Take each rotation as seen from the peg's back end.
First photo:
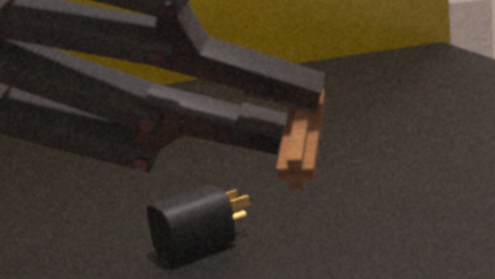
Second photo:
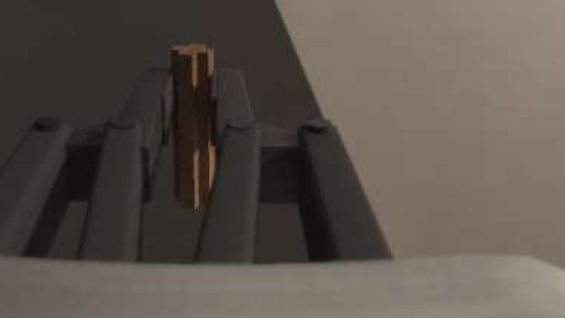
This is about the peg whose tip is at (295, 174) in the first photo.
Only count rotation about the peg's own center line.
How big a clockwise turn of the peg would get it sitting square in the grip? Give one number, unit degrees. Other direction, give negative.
-19
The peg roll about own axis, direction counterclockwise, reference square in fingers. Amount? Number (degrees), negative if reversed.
-19
